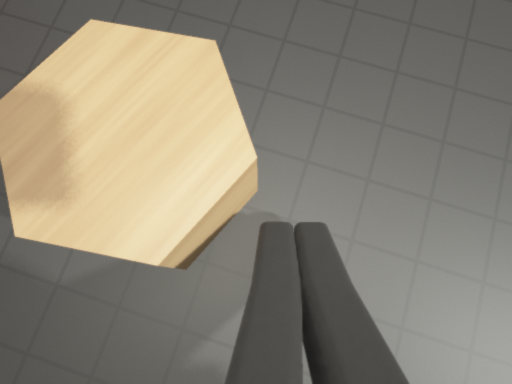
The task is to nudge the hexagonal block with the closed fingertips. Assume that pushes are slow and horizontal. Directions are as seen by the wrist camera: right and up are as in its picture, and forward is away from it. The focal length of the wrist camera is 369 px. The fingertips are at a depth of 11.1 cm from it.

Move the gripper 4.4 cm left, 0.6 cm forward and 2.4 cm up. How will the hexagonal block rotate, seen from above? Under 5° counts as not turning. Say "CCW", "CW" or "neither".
neither

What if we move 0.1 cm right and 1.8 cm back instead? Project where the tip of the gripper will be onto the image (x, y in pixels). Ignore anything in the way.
(304, 258)
